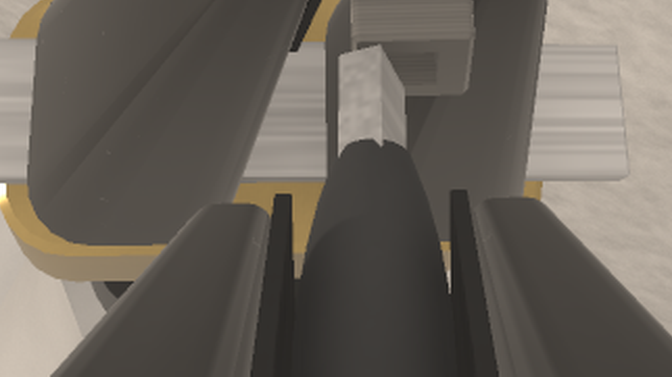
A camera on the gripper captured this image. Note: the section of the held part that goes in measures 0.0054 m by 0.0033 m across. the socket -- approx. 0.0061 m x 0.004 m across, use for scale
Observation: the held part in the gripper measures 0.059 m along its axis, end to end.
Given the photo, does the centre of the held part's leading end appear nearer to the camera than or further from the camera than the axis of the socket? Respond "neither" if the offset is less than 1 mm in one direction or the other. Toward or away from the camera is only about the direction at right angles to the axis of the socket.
Nearer
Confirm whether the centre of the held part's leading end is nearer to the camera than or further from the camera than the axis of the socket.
Nearer
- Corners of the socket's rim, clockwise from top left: [386, 53], [439, 52], [436, 84], [386, 85]
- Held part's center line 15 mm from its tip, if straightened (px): [378, 271]
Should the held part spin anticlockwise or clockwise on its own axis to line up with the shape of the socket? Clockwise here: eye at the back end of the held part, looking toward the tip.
Clockwise
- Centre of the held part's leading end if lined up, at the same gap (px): [412, 80]
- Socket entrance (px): [412, 69]
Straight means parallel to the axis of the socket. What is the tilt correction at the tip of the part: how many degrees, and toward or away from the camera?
16° toward the camera
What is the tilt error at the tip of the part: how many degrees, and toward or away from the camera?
16° away from the camera
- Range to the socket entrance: 11.2 cm
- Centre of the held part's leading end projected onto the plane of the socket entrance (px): [372, 59]
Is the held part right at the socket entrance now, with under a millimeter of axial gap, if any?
Yes
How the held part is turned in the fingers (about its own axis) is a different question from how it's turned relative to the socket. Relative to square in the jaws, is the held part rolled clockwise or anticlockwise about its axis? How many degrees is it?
20 deg anticlockwise
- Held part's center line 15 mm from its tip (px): [373, 244]
